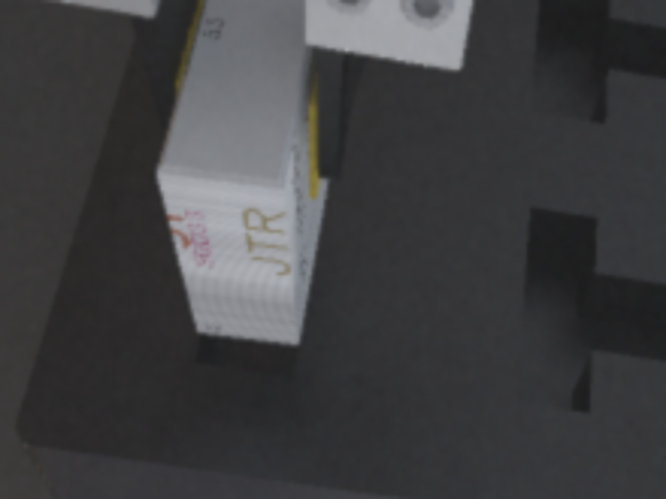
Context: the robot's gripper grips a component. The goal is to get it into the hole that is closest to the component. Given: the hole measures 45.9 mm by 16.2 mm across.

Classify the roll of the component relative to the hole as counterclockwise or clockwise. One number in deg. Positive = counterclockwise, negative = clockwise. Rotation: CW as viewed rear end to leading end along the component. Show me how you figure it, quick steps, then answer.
Across its leading end, its midline runs from (230, 217) to (315, 228)
Matched to the hole, that would run from (230, 217) to (315, 228)
So it's rolled about 0°
So: 0

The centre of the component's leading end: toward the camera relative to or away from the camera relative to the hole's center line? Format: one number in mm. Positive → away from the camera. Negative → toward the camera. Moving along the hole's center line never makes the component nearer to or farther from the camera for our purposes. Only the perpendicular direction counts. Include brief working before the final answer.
Leading end at (273, 223), hole at (266, 259)
Gap along the axis ≈ 15.4 mm
Pushed straight in, it lands at (276, 286)
Its miss has a component of 27.1 px toward the camera
Scale that way ≈ 4.71 px/mm
Offset = 27.1 / 4.71 = 5.8 mm
So: -5.8

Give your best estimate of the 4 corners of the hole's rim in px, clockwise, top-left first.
(243, 152), (331, 167), (292, 377), (194, 362)

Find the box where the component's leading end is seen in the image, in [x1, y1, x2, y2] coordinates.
[204, 115, 334, 343]

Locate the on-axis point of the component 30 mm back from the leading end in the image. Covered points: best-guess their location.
(254, 56)
